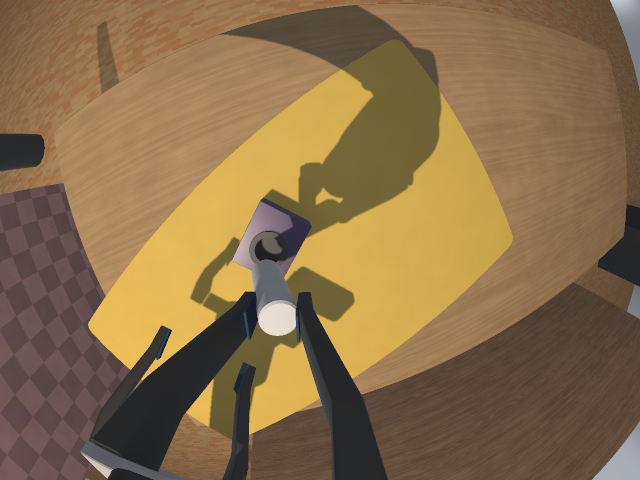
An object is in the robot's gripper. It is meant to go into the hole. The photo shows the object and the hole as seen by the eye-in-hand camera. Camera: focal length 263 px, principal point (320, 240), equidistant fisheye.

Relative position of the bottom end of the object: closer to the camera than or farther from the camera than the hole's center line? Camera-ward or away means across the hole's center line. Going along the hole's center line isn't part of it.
Farther
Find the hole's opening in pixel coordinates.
(268, 251)
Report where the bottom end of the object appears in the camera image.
(266, 273)
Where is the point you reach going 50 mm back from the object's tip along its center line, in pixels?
(274, 301)
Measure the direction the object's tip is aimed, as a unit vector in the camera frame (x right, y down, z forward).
[-0.29, -0.26, 0.92]
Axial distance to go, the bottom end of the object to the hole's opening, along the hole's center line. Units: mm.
Hard to tell at this size: probably 27 to 53 mm. A closer look would help.
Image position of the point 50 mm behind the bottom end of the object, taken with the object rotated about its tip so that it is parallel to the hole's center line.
(260, 302)
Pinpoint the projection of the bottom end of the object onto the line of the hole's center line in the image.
(265, 264)
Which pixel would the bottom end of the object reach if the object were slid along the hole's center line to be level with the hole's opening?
(268, 258)
